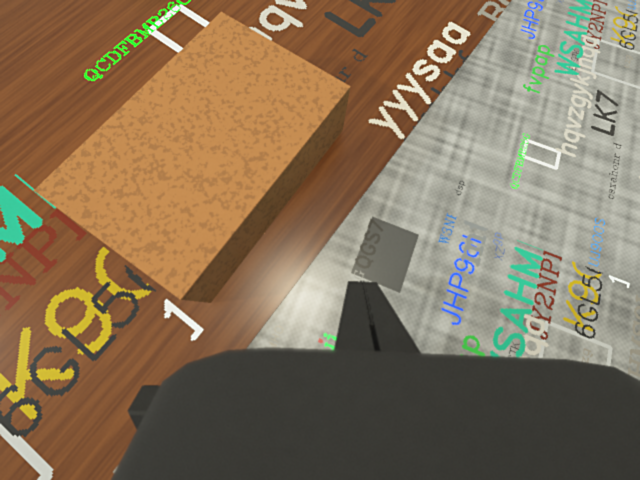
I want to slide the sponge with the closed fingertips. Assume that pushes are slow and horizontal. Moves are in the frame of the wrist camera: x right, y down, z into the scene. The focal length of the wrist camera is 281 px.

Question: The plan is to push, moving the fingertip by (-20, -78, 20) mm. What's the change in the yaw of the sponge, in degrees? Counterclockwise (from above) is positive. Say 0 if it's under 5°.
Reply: 21
